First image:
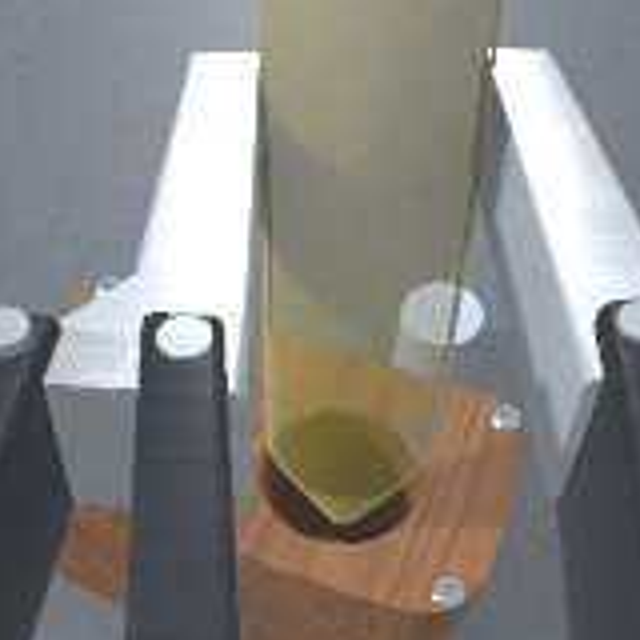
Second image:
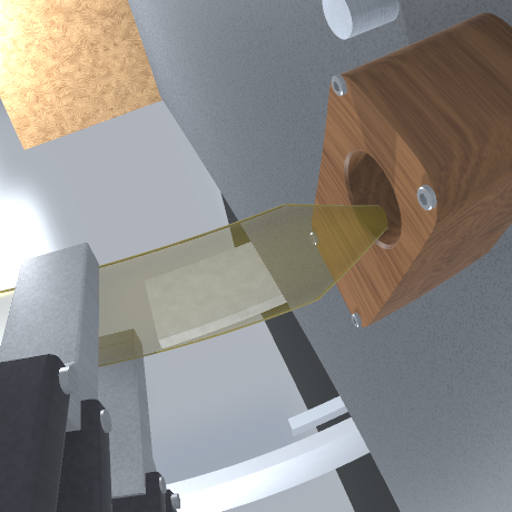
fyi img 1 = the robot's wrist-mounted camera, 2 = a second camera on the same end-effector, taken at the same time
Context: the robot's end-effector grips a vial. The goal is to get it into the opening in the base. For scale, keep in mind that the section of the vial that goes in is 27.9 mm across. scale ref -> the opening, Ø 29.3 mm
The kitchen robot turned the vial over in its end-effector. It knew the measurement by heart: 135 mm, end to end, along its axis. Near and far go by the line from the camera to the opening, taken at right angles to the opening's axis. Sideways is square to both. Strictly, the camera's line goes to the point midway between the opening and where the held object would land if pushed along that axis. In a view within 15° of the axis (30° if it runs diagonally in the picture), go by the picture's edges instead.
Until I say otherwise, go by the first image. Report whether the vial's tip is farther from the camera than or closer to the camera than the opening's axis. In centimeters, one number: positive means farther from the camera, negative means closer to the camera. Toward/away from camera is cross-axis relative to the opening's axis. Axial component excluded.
-0.79
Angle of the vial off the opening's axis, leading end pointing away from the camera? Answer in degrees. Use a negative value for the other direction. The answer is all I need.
-5
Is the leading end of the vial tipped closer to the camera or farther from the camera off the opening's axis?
Closer
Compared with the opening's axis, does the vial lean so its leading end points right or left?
Right
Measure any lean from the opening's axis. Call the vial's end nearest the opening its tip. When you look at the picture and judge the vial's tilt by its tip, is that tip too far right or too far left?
The tip is too far right.
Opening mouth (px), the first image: (343,474)
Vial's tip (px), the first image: (343,508)
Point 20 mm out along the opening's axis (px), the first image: (352,420)
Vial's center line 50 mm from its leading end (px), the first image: (359,330)
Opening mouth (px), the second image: (370,199)
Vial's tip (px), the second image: (382,217)
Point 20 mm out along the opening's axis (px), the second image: (311,228)
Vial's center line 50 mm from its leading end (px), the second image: (212,284)
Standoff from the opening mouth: 0.14 cm
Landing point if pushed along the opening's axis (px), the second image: (386,215)
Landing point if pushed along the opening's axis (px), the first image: (342,511)
